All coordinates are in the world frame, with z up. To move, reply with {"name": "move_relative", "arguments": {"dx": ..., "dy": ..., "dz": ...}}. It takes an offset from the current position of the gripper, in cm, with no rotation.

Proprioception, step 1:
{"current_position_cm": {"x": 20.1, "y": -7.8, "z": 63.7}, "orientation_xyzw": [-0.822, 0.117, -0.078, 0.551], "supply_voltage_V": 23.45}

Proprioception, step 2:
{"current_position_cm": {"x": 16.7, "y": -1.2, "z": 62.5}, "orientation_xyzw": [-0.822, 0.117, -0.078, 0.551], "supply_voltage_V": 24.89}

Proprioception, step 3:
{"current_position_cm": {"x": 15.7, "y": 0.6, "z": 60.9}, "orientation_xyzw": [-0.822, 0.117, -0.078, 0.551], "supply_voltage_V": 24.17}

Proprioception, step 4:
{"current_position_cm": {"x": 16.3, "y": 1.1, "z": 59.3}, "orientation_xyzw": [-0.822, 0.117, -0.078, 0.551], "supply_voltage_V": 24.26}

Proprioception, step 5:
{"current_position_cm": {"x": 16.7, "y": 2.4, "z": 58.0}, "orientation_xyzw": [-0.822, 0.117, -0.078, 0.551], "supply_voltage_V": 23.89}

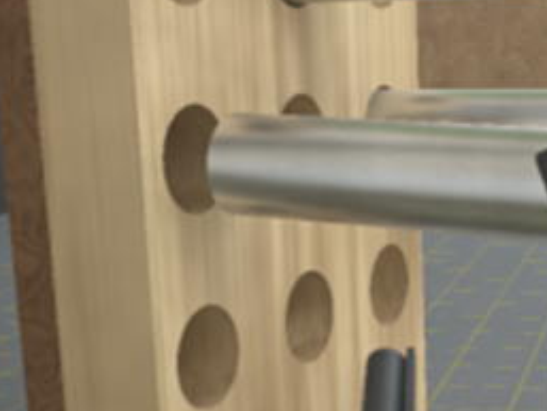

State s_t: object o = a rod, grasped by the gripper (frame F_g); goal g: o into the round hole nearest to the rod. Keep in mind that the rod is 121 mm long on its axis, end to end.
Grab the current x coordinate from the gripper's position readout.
16.7 cm
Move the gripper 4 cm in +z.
{"name": "move_relative", "arguments": {"dx": 0.0, "dy": 0.0, "dz": 4.0}}
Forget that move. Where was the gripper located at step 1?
{"x": 20.1, "y": -7.8, "z": 63.7}
